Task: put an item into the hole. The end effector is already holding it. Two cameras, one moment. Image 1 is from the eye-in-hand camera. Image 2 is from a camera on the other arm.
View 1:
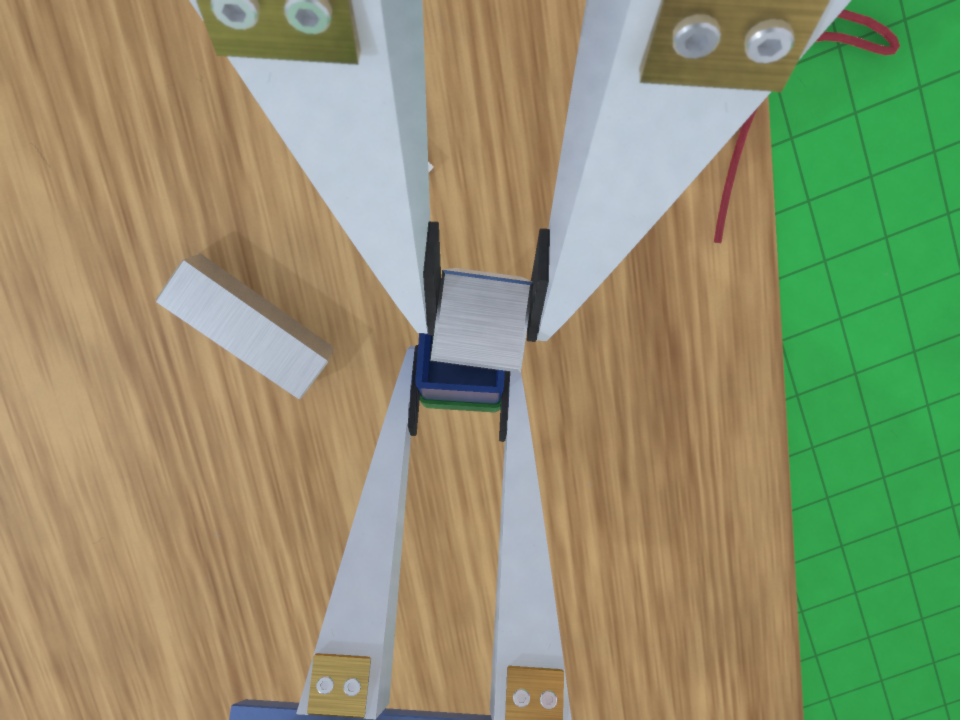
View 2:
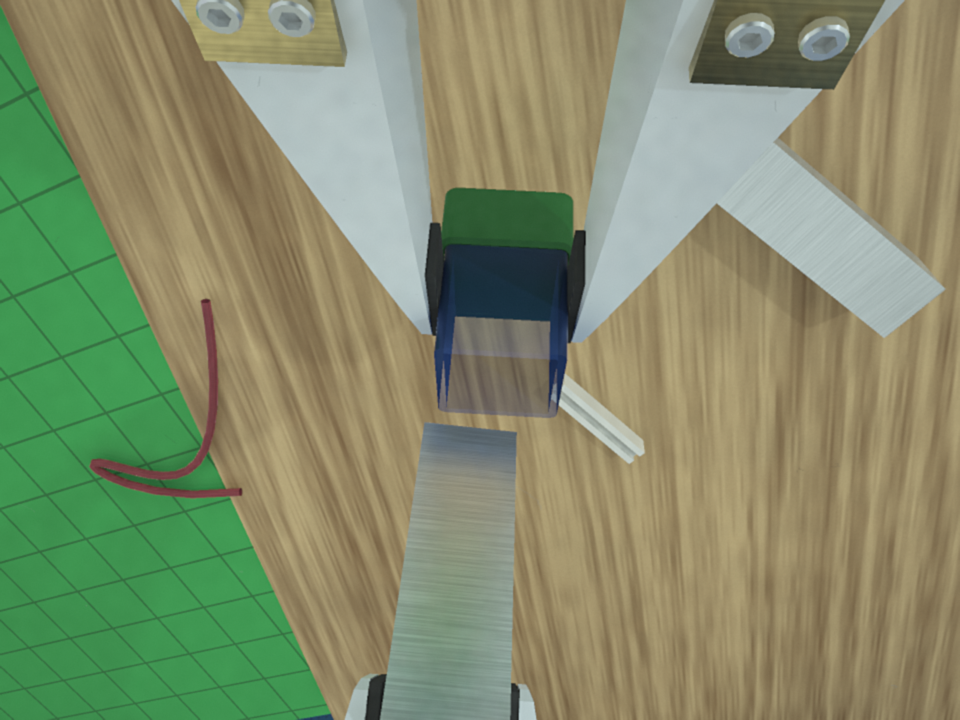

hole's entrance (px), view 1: (462, 347)
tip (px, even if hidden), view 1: (484, 305)
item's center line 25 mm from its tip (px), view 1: (483, 309)
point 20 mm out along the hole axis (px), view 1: (461, 335)
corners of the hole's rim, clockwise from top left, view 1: (427, 308), (501, 313), (497, 387), (421, 382)
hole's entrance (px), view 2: (498, 385)
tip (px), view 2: (466, 455)
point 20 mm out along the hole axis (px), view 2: (494, 462)
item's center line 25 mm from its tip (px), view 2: (459, 541)
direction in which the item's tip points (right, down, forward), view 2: [0.05, -0.65, 0.76]
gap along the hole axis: 13 mm
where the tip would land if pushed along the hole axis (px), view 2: (470, 407)
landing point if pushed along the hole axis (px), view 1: (484, 314)
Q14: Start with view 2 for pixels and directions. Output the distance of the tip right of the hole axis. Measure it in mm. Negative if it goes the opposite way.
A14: -7
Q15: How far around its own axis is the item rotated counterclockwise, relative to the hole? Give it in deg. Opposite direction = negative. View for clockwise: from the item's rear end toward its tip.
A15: -4.2
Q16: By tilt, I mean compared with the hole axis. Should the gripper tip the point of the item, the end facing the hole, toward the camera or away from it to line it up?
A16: Toward the camera
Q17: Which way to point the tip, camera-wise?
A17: Toward the camera.
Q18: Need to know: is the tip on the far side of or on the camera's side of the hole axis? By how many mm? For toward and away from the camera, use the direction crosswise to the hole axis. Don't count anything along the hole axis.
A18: 12 mm to the far side
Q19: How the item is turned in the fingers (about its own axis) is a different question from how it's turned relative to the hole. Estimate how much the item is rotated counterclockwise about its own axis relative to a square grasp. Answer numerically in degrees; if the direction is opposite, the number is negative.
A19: -4.1
